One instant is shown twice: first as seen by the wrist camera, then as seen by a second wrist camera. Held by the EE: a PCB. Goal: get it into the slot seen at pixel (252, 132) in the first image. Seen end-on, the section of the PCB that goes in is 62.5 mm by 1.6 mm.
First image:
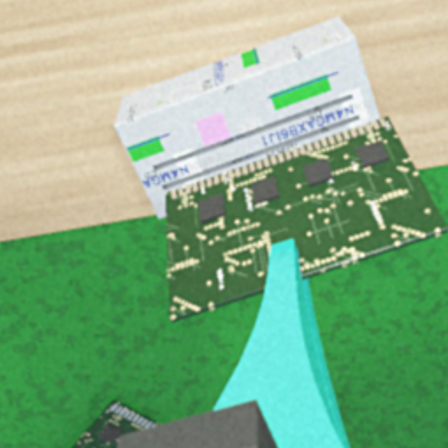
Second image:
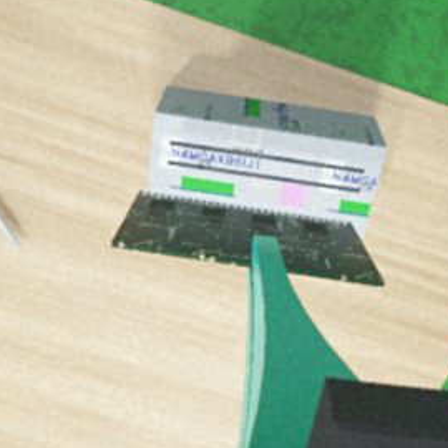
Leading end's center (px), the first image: [275, 156]
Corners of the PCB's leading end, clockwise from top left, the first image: [168, 190], [384, 116], [385, 121], [170, 194]
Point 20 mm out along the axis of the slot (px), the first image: [257, 160]
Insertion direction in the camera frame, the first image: [-0.08, -0.39, 0.92]
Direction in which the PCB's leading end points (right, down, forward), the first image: [-0.13, -0.57, 0.81]
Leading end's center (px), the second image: [245, 208]
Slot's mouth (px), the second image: [263, 176]
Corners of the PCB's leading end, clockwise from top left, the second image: [143, 190], [347, 221], [346, 226], [142, 195]
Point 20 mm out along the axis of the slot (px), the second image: [263, 206]
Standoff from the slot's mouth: 0.0223 m
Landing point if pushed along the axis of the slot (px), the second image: [247, 174]
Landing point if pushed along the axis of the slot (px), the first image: [268, 126]
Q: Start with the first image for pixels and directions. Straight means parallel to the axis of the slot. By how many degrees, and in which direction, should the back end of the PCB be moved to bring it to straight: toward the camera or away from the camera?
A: 12°, toward the camera
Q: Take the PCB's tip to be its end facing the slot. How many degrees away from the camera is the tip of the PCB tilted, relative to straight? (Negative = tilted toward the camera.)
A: -12°
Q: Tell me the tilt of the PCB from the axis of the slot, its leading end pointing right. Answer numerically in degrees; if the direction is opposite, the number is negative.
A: -1
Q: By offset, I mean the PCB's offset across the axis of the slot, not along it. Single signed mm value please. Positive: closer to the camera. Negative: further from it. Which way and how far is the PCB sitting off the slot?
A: 1.0
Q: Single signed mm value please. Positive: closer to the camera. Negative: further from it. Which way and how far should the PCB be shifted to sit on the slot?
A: -1.0
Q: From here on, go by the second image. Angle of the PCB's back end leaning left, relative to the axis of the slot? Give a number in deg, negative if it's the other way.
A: -2
